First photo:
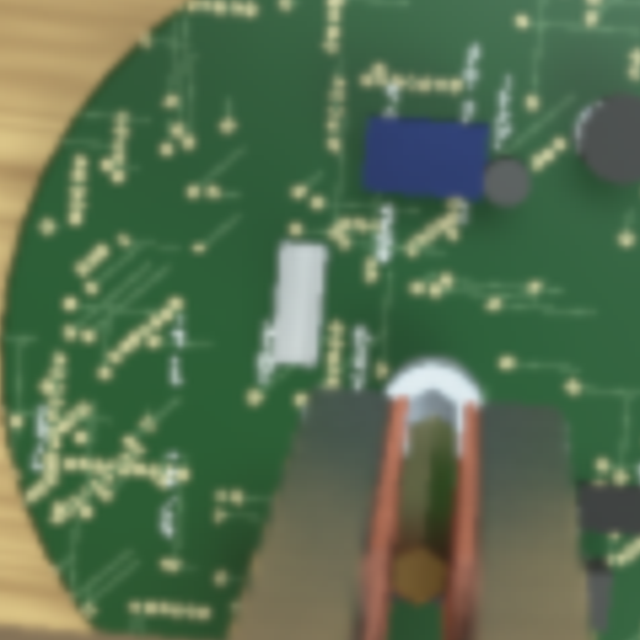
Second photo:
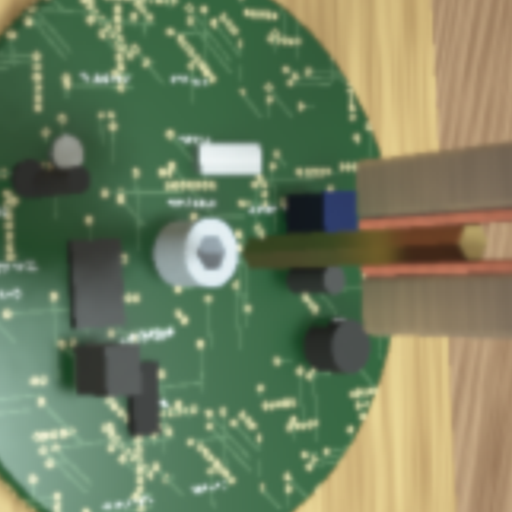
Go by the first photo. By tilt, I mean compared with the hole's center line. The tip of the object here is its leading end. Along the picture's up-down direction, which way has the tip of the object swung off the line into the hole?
Upward
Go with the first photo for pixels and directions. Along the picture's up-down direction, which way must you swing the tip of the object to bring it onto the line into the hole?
Downward
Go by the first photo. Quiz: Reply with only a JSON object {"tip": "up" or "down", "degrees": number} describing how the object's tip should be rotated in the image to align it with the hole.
{"tip": "down", "degrees": 5.2}
